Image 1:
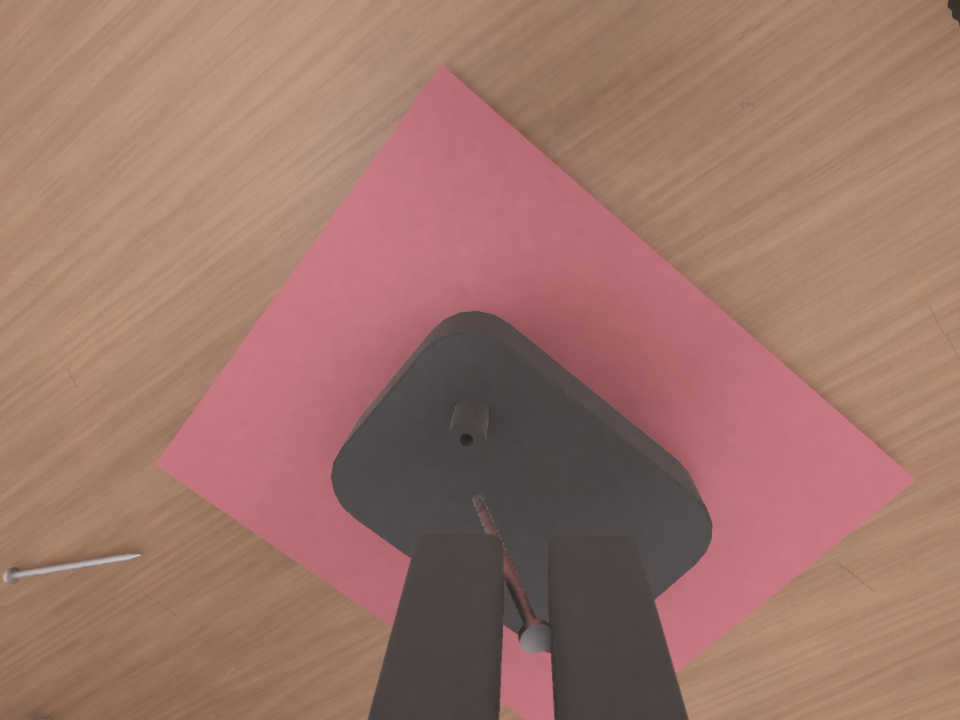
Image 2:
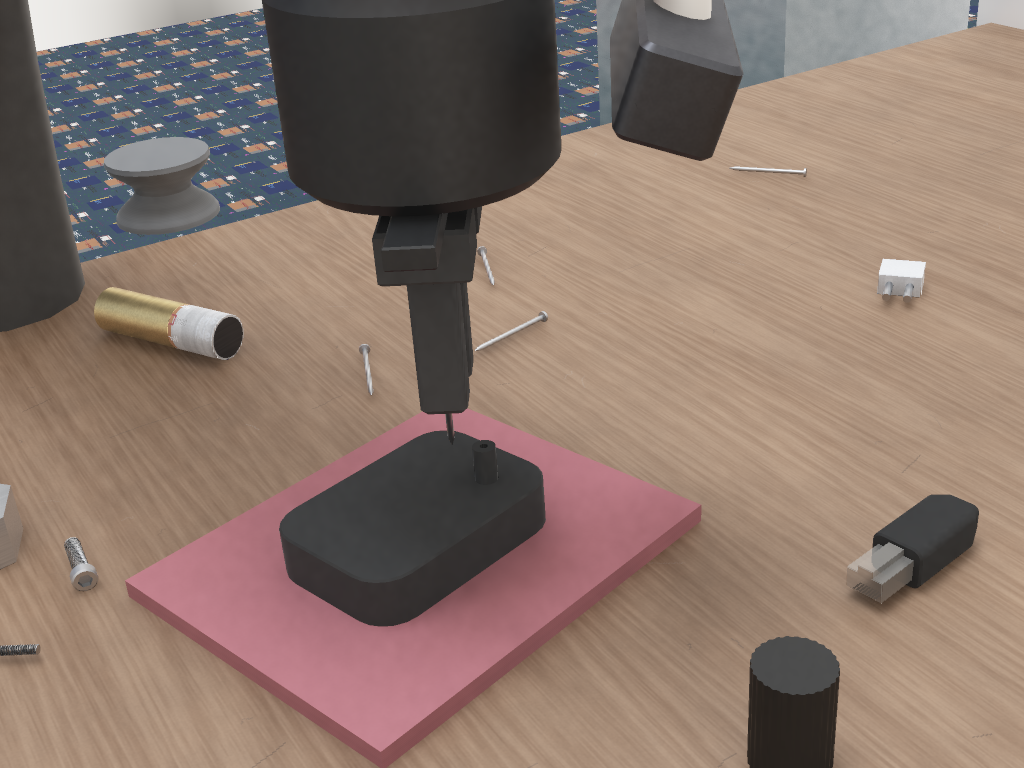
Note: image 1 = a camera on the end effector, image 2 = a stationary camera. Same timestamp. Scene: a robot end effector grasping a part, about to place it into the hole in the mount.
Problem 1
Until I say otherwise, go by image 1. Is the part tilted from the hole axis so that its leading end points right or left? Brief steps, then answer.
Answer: Leading end at [474, 490]
30 mm back along its center line: [518, 595]
If it were straight, that would be at [458, 603]
The difference has a component of 58.6 px right
At about 7.32 px/mm, that's 58.6 / 7.32 = 8.0 mm
Its tail end leans asin(8.0 / 30) = 15° that way, so its leading end points left
So: left
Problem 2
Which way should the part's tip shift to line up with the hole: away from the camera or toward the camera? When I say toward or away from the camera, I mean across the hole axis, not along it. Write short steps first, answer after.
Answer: Image 1: leading end at [474, 490], hole at [466, 440]
Image 2: leading end at [452, 444], hole at [483, 446]
Let g be the gap along the axis, d the offset away from image 1's camera, and s the offset to the right in image 1
s ≈ 2.9 mm
In image 1 it looks 8.5 mm out along the axis: 0.45 g + 0.89 d - 0.02 s = 8.5
In image 2 it looks 1.3 mm out along the axis: 0.85 g + 0.14 d - 0.5 s = 1.3
Solving: g = 1.8 mm, d = 8.7 mm
So: toward
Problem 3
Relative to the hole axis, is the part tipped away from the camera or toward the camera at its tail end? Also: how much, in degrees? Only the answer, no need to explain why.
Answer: toward, 4°
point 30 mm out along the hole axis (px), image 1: [447, 538]
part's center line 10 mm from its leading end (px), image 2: [449, 421]
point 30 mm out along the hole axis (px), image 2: [475, 356]
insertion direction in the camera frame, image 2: [0.06, 0.87, 0.49]
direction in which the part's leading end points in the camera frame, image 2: [0.05, 0.70, 0.71]
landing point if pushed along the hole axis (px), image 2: [452, 449]
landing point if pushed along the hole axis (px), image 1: [474, 485]
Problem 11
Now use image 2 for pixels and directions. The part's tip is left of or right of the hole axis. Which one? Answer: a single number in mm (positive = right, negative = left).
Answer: -9.2
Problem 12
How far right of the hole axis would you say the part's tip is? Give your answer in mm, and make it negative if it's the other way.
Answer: -9.2
